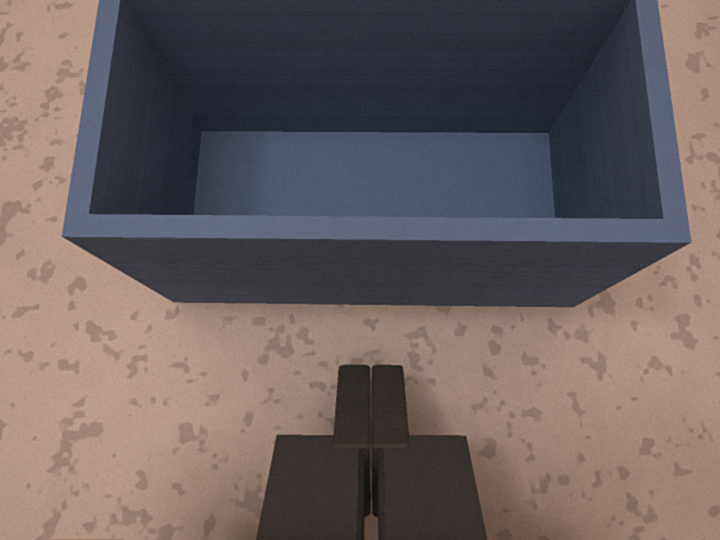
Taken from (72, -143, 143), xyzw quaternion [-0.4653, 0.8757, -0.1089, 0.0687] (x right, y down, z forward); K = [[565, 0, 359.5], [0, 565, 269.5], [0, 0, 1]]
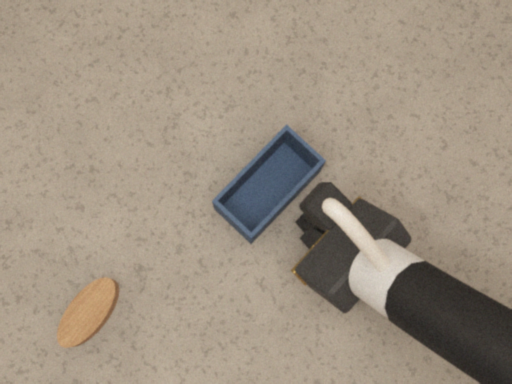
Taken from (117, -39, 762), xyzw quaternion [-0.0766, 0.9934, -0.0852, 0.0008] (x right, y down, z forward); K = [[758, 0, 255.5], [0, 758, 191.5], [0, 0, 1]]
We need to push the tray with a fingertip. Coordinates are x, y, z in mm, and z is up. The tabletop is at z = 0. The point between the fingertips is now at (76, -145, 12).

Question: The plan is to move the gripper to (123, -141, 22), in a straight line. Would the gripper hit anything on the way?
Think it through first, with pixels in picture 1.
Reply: Path of the gripper's tip: (371, 398) to (239, 233)
Height above the table: 12 mm to 22 mm
After 23 mm, a finger hits the tray at (332, 282).
Answer: Yes

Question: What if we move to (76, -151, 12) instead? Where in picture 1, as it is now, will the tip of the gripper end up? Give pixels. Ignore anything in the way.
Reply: (392, 383)

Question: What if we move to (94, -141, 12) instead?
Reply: (312, 340)
